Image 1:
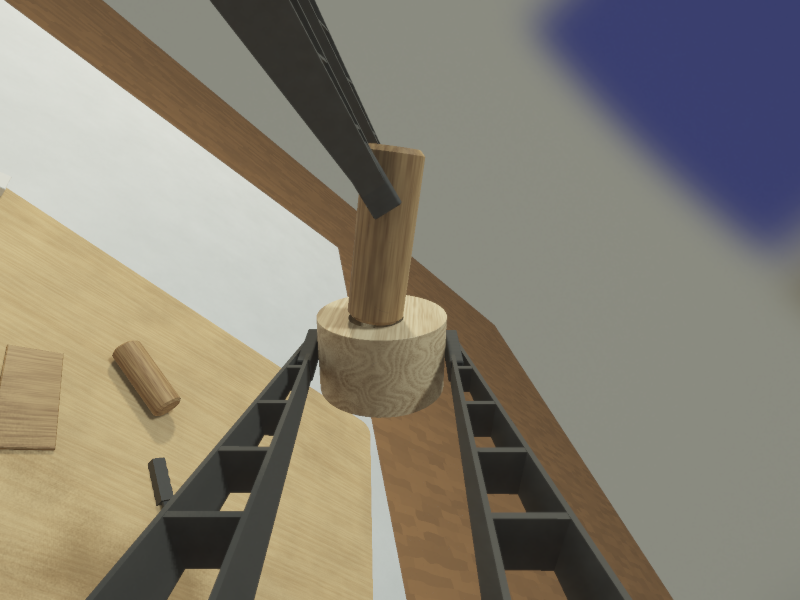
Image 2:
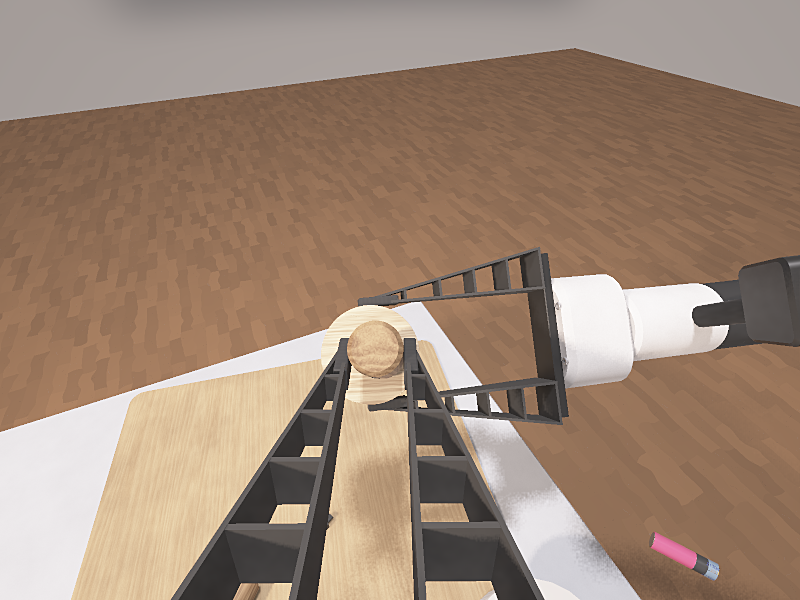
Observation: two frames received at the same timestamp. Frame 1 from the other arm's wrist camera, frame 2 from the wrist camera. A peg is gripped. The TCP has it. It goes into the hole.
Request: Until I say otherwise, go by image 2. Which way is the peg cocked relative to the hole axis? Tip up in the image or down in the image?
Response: down
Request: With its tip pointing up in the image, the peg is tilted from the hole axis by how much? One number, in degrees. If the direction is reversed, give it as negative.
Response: -6.6
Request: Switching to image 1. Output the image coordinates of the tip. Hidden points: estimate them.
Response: [375, 316]
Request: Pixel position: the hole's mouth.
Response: [376, 317]
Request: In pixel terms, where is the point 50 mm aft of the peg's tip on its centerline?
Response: [389, 193]
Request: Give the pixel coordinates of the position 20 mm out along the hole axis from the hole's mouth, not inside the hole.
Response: [375, 271]
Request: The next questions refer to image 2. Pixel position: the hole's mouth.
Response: [378, 357]
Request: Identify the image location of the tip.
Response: [383, 357]
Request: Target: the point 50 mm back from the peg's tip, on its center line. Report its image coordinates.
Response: [377, 351]
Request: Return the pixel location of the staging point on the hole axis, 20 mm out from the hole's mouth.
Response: [377, 359]
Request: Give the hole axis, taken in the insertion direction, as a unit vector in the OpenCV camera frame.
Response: [-0.01, 0.08, 1.00]
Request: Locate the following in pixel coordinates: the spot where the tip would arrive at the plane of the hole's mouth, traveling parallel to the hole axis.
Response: [383, 357]
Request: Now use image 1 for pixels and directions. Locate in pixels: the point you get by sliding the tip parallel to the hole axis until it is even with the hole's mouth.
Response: [375, 319]
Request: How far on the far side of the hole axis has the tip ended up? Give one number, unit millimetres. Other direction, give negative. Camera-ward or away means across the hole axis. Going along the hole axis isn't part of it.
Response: -2.7
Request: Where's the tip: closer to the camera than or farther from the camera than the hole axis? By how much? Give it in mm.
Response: closer, 2.7 mm
